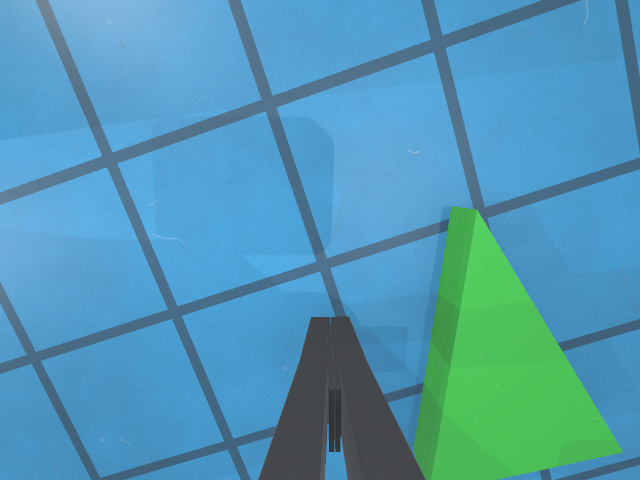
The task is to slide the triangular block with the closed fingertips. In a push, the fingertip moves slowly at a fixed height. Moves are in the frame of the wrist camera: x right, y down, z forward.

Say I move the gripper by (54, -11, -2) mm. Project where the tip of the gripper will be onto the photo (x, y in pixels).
(503, 305)

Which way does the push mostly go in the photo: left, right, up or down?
right

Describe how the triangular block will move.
It slides, and turns clockwise by about 35° (seen from above).
